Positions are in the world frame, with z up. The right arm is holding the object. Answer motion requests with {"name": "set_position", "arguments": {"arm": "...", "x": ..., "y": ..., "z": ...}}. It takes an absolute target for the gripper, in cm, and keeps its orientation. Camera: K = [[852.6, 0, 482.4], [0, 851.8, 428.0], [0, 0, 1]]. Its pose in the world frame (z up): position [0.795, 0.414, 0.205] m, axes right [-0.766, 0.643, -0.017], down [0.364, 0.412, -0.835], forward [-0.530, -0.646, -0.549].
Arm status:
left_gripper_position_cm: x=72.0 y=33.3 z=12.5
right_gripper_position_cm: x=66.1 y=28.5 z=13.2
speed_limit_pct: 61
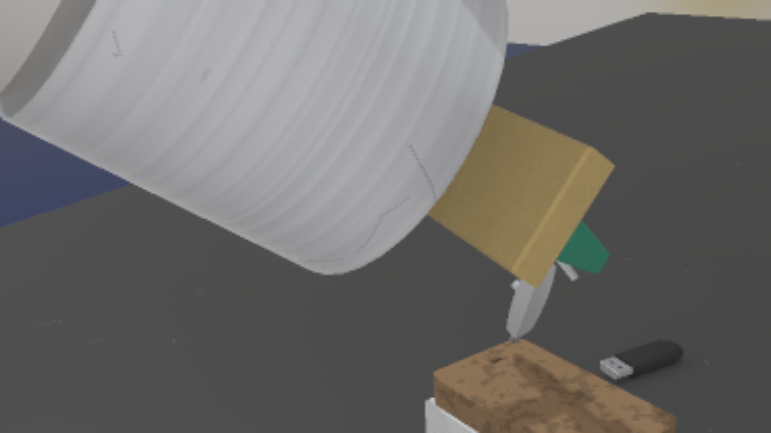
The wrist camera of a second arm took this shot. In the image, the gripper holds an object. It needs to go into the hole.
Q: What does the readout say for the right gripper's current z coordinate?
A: 13.2
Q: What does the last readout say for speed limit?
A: 61%
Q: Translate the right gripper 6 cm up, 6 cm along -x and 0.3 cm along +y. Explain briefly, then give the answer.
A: Now at x=66.1 y=28.5 z=13.2
Move by x=-6.0 y=0.3 z=6.0
x: 66.1 - 6.0 = 60.1
y: 28.5 + 0.3 = 28.8
z: 13.2 + 6.0 = 19.2
=> {"name": "set_position", "arguments": {"arm": "right", "x": 60.1, "y": 28.8, "z": 19.2}}
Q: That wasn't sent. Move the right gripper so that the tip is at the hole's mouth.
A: {"name": "set_position", "arguments": {"arm": "right", "x": 66.6, "y": 28.3, "z": 12.6}}
